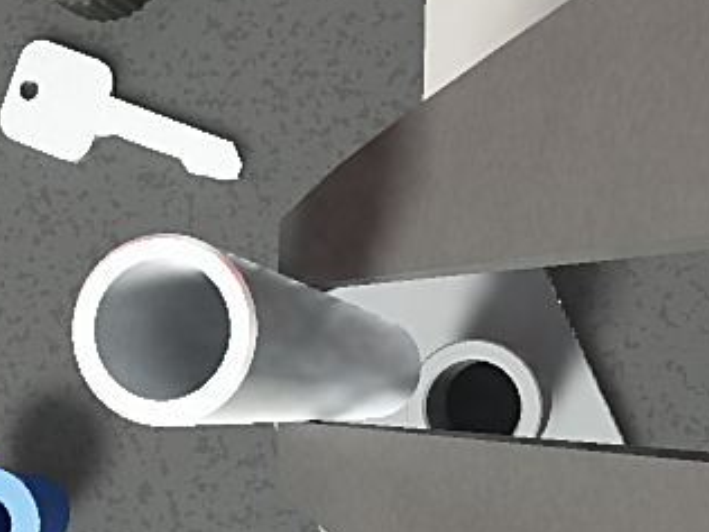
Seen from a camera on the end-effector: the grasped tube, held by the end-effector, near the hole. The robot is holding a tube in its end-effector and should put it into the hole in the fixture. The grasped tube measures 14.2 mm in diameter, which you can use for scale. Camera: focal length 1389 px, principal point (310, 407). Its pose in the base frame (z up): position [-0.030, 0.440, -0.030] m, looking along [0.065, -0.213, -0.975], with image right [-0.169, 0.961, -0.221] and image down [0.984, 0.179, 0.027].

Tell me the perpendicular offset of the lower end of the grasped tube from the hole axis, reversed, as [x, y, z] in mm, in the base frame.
[3.9, 12.9, 0.0]
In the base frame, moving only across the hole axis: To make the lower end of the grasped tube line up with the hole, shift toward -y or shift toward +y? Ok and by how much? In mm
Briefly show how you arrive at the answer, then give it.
Move to the right ≈ 12.1 mm, along [-0.17, 0.98, 0.00]
Move toward the bottom of the picture ≈ 6.1 mm, along [0.98, 0.17, 0.00]
y: 12.1 × 0.98 + 6.1 × 0.17 = 12.9 mm
Final answer: 12.9 mm +y
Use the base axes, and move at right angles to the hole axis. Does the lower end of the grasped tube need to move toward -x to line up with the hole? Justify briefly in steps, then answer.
Move to the right ≈ 12.1 mm, along [-0.17, 0.98, 0.00]
Move toward the bottom of the picture ≈ 6.1 mm, along [0.98, 0.17, 0.00]
x: 12.1 × -0.17 + 6.1 × 0.98 = 3.9 mm
Final answer: No
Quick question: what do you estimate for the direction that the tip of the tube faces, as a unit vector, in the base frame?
[0.03, -0.01, -1.00]
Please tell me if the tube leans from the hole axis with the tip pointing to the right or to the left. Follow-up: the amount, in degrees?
1° left
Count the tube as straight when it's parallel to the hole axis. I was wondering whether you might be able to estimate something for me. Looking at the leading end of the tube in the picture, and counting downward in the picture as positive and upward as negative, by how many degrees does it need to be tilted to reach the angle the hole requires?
-2°
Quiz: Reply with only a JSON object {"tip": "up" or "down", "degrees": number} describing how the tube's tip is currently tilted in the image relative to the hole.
{"tip": "down", "degrees": 2}
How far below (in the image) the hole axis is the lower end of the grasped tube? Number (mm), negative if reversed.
-6.1
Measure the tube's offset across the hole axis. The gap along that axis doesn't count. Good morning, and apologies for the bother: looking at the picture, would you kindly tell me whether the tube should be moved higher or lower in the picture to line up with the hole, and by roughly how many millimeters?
Lower, by 6.1 mm
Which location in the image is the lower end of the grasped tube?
(371, 367)
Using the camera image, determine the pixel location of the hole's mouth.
(472, 407)
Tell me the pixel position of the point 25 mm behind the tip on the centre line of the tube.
(337, 361)
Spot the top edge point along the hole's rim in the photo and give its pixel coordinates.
(473, 359)
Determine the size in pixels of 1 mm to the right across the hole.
6.6
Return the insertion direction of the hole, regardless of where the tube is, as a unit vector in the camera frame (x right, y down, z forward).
[0.22, -0.03, 0.97]
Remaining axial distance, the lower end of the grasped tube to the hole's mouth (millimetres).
Hard to tell when looking along the axis: probably 12 to 35 mm. A look from the side would settle it.
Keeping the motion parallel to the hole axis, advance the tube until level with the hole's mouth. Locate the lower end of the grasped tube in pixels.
(394, 367)
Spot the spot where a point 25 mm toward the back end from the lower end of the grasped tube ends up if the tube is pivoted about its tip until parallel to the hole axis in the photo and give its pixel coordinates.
(334, 366)
